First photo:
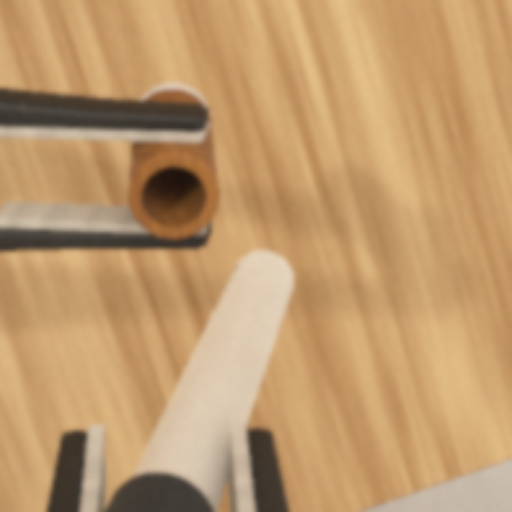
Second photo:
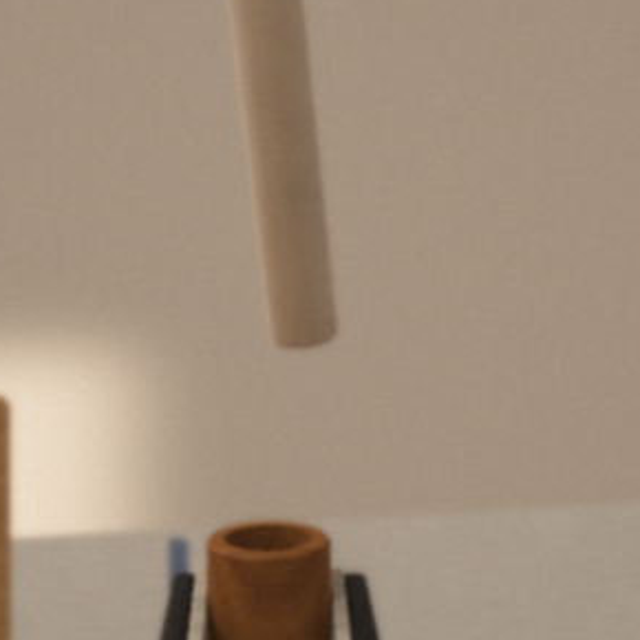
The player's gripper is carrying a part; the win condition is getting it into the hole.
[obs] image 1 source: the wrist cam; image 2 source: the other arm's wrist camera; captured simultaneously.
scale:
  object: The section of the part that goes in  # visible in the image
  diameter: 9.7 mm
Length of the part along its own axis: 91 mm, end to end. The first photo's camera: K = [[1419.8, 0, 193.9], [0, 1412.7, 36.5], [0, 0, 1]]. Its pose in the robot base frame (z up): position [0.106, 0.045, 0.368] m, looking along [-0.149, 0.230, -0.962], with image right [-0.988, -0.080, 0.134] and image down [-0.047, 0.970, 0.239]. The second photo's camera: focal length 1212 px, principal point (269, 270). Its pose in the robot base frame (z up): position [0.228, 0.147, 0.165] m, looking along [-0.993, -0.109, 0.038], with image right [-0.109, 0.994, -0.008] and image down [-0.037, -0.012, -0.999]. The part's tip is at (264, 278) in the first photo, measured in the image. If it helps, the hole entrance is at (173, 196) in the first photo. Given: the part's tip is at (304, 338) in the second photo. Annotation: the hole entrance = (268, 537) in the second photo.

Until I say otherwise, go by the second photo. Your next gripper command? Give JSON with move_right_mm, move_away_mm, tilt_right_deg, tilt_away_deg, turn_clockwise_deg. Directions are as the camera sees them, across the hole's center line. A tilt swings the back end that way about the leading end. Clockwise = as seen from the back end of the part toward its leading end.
{"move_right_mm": -5.2, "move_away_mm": -14.1, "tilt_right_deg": 6, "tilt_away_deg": 11, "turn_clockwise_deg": 0}
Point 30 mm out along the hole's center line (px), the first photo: (175, 264)
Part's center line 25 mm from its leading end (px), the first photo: (241, 331)
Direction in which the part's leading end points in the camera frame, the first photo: [0.17, -0.14, 0.97]
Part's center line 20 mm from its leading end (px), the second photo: (288, 198)
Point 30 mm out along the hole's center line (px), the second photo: (264, 305)
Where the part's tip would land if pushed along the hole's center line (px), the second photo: (307, 507)
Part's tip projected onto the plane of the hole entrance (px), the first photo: (254, 223)
